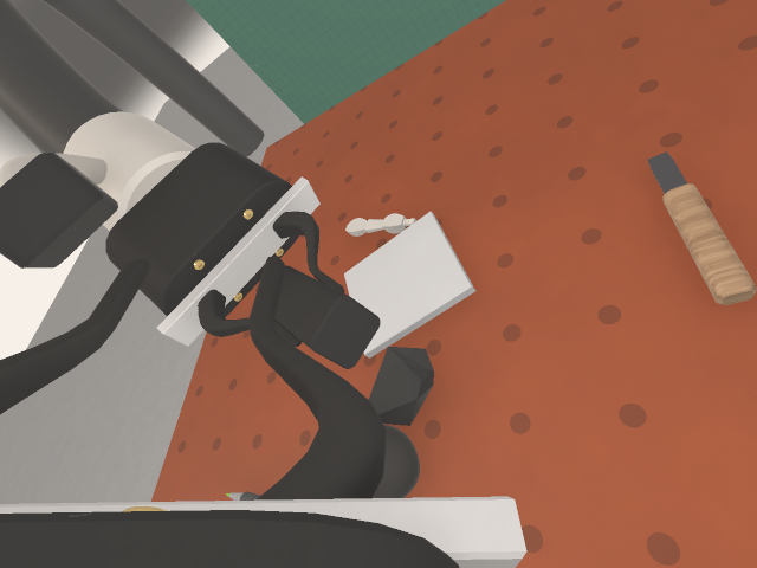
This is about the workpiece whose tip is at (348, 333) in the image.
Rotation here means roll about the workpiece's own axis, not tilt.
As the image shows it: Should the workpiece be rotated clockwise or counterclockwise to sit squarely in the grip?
Clockwise
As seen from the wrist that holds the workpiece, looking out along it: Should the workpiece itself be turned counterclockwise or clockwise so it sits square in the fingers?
Counterclockwise
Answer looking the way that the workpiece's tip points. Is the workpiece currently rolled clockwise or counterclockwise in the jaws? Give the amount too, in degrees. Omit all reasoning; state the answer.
9 degrees clockwise
